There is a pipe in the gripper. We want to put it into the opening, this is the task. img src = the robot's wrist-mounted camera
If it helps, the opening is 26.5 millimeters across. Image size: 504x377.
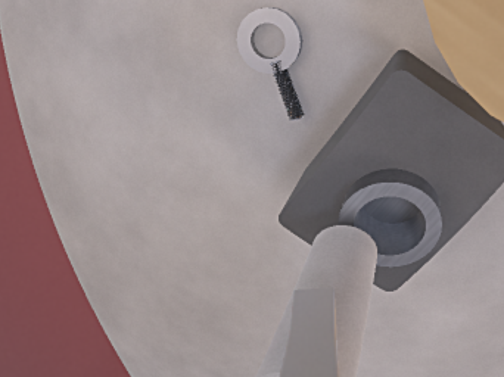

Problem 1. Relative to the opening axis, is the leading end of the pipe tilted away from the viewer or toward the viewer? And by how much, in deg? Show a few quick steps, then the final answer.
Leading end at (344, 251)
20 mm back along its center line: (335, 284)
If it were straight, that would be at (335, 284)
The difference has a component of 0.0 px away from the viewer
At about 2.19 px/mm, that's 0.0 / 2.19 = 0.0 mm
Its tail end leans asin(0.0 / 20) = 0° that way
Answer: 0°

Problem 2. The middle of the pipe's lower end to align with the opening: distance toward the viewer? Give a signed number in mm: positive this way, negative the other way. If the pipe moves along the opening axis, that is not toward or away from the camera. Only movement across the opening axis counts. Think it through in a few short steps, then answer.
Leading end at (344, 251), opening at (389, 227)
Gap along the axis ≈ 5.4 mm
Pushed straight in, it lands at (346, 243)
Its miss has a component of 23.1 px away from the viewer
Scale that way ≈ 2.17 px/mm
Offset = 23.1 / 2.17 = 10.6 mm
Answer: 10.6

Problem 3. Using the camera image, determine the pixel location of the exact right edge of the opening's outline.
(425, 231)

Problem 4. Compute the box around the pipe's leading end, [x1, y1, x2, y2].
[312, 225, 377, 276]
